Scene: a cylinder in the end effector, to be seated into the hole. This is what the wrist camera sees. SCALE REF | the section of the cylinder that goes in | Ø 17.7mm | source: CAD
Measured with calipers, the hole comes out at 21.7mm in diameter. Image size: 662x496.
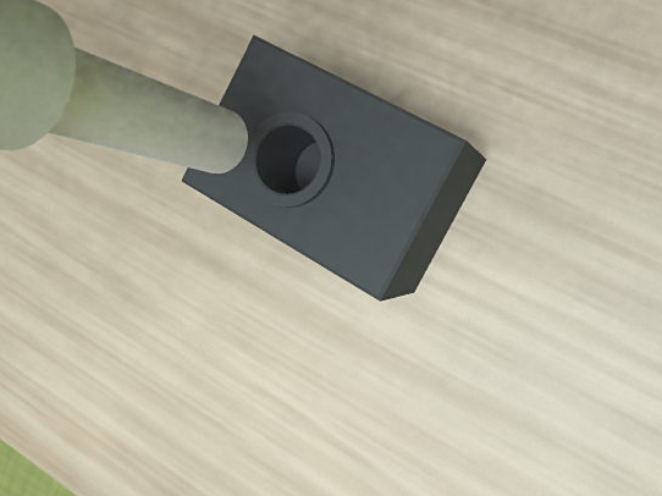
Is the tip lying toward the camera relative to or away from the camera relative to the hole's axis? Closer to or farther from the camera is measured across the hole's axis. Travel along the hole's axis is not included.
away
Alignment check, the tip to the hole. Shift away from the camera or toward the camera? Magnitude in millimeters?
4.9 mm toward
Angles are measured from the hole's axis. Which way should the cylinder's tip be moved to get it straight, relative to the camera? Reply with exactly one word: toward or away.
away
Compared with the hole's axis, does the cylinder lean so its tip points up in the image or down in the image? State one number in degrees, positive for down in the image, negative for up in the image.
+0.7
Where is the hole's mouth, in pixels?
(286,159)
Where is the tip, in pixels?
(219,141)
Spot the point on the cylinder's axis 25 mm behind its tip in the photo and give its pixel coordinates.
(161,122)
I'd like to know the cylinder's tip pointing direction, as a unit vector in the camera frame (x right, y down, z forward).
[0.41, 0.10, 0.91]
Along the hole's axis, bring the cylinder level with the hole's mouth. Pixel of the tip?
(272,157)
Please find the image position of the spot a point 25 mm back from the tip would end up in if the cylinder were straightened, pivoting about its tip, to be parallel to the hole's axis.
(169,126)
